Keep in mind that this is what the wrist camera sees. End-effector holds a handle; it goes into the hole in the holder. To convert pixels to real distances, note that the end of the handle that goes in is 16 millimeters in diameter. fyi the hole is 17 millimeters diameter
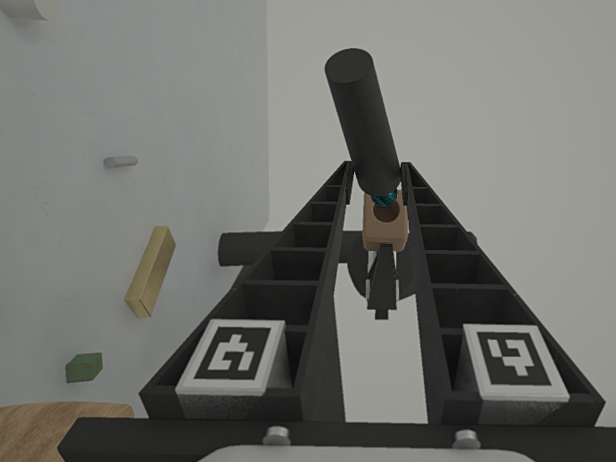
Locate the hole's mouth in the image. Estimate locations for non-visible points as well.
[386, 209]
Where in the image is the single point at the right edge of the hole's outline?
[399, 210]
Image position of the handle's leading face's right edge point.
[396, 195]
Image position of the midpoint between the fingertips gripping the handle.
[377, 168]
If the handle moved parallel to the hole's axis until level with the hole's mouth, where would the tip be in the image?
[383, 207]
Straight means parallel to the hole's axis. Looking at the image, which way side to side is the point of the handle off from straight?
Right
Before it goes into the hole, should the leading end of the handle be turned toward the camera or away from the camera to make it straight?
away
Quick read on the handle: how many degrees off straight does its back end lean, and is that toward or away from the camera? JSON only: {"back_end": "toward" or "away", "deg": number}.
{"back_end": "away", "deg": 7}
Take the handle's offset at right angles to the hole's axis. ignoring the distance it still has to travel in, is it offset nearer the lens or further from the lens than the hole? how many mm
further from the lens, 1 mm
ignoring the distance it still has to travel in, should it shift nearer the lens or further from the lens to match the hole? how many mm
nearer the lens, 1 mm
